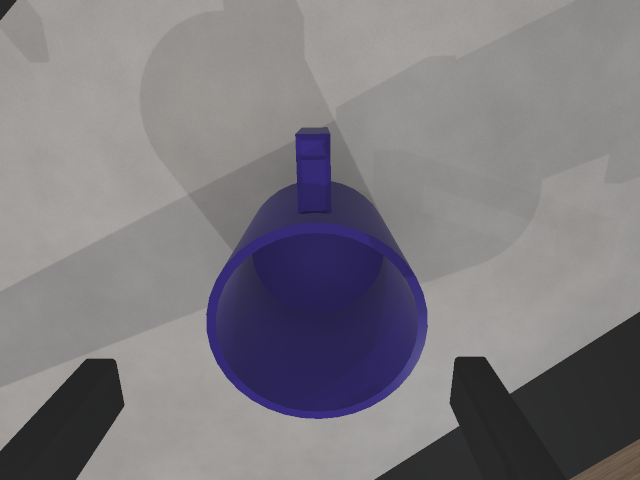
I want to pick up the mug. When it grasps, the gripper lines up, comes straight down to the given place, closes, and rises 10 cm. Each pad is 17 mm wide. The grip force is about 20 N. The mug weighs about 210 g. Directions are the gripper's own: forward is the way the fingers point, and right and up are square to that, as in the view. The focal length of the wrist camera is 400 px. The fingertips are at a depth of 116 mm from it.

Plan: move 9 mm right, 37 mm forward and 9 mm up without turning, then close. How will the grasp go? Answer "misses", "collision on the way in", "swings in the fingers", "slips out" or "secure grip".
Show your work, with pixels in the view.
Open fingertips: (188, 296) and (445, 294)
Their height above the table: 77 mm
Way in: clear.
The fingers overlap it by 8 mm from their tips.
Width at the pads: 77 mm
Once gripped, the pads press on it head-on.
Weight: about 210 g
Center of mass: (317, 264), 4 mm horizontally from the middle of where it's gripped
The pads can hold that.
Answer: secure grip
